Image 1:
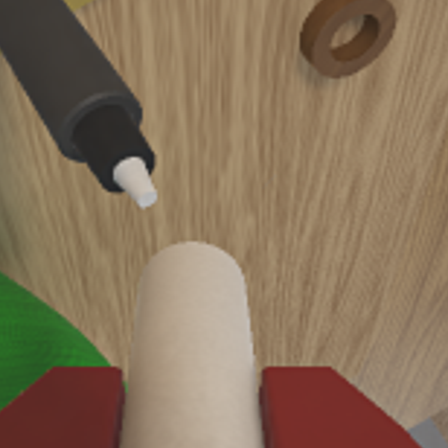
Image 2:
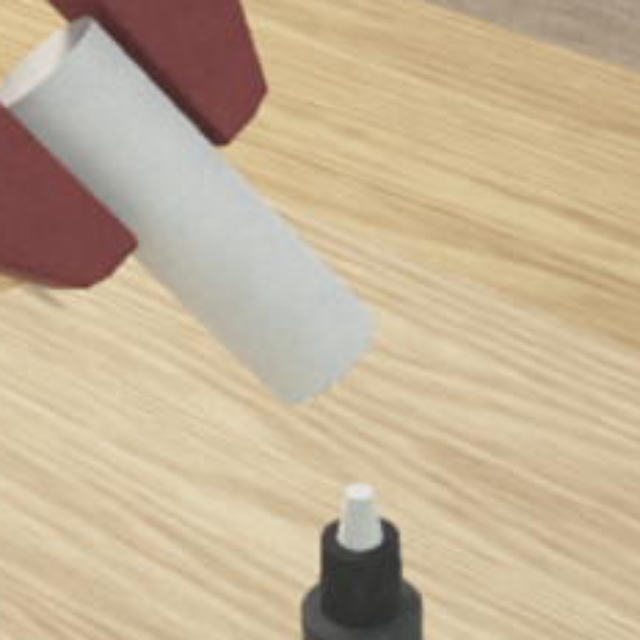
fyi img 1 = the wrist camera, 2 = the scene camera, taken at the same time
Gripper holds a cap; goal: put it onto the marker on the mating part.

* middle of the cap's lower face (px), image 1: (192, 289)
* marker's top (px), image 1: (147, 199)
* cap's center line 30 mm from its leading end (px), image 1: (192, 426)
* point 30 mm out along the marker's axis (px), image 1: (247, 355)
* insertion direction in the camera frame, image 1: [-0.46, -0.80, 0.39]
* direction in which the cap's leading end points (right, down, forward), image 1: [0.00, -0.58, 0.81]
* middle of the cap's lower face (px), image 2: (328, 359)
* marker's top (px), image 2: (359, 491)
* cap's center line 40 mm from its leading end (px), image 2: (70, 97)
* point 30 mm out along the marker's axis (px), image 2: (353, 270)
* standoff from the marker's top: 18.6 mm
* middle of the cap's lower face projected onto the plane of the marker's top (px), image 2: (332, 493)
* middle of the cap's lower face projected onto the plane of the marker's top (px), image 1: (132, 196)
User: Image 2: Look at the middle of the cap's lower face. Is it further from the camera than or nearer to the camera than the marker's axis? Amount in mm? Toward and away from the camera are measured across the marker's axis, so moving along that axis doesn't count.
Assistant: nearer, 0.2 mm
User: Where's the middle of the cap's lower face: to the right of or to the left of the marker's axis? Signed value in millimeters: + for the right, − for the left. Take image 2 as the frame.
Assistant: -3.1
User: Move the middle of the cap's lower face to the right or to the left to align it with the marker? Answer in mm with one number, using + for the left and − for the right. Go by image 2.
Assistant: -3.1
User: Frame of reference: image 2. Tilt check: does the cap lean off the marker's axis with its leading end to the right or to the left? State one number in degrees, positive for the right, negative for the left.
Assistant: +39
